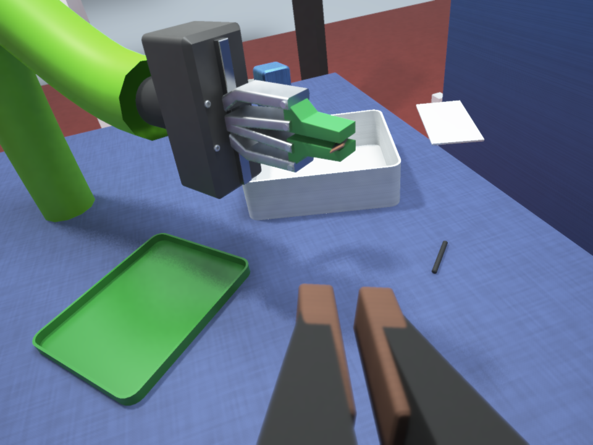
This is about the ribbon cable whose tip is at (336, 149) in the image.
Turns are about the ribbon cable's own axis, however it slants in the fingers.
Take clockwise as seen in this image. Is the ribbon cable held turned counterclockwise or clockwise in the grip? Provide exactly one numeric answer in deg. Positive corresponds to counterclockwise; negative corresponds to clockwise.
31

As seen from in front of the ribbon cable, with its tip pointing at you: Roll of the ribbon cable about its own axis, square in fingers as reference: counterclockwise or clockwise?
counterclockwise

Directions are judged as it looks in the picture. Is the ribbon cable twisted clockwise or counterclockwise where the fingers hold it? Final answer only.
counterclockwise
